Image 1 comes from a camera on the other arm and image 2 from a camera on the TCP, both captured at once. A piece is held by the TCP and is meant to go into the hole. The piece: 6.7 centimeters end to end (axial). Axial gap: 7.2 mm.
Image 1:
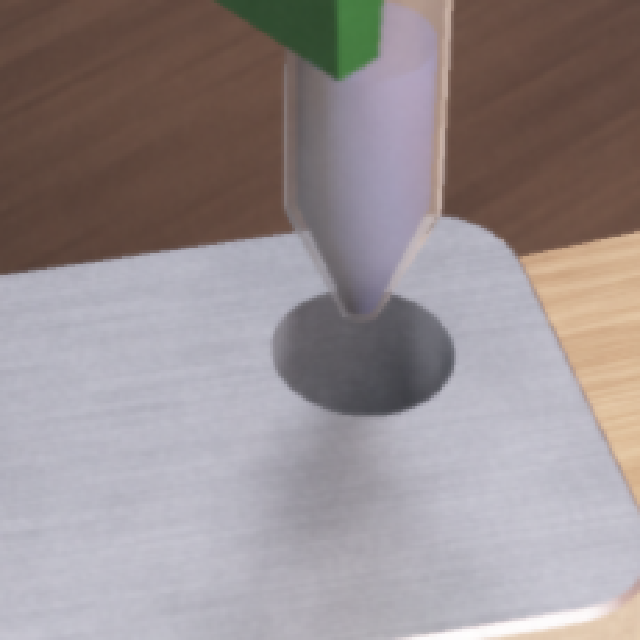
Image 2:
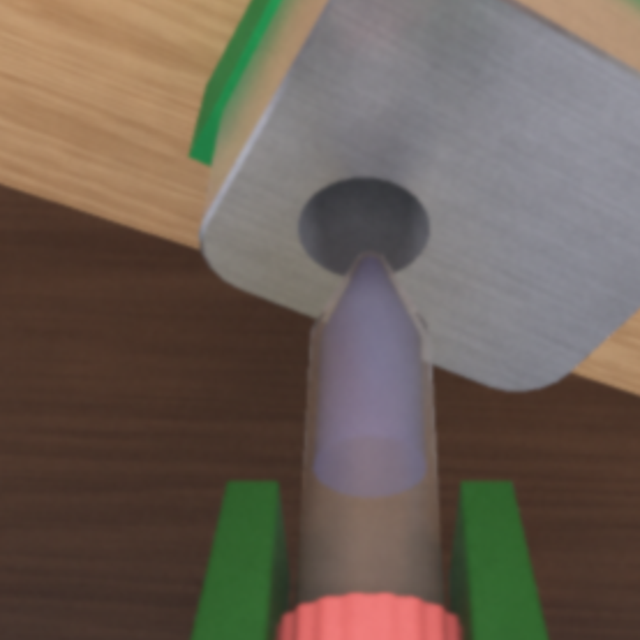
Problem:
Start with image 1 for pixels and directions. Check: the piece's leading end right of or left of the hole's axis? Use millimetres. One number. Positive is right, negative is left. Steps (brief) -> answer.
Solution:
Tip at (360, 309), hole at (362, 351)
Gap along the axis ≈ 7.2 mm
Pushed straight in, it lands at (356, 355)
Its miss has a component of 5.9 px left
Scale that way ≈ 8.75 px/mm
Offset = 5.9 / 8.75 = 0.7 mm
Answer: -0.7
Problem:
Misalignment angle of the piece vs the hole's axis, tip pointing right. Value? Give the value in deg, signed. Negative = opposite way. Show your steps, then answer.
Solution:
Tip at (360, 309)
30 mm back along its center line: (365, 95)
If it were straight, that would be at (376, 103)
The difference has a component of 11.6 px left
At about 9.48 px/mm, that's 11.6 / 9.48 = 1.2 mm
Its back end leans asin(1.2 / 30) = 2° that way, so its tip points right
Answer: 2
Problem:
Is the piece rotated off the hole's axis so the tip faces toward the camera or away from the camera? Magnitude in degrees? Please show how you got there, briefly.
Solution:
If it were straight, the piece would be seen about 47° from end-on
It's seen about 49° from end-on
Its back end leans 49 - 47 = 2° away from the camera, so its tip points toward the camera
Answer: Toward, 2°
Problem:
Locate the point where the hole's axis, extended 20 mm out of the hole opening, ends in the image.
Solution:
(373, 220)
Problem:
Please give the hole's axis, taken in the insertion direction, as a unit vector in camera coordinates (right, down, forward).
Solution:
[0.01, 0.73, 0.68]
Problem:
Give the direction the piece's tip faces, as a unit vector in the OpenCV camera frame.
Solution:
[0.05, 0.76, 0.65]
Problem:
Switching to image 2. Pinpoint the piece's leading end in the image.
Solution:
(370, 261)
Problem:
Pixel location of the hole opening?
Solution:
(363, 230)
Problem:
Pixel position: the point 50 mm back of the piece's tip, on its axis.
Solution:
(369, 558)
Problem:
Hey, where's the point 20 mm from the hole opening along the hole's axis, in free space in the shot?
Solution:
(363, 320)
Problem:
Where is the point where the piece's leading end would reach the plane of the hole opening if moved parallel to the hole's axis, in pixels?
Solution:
(370, 230)
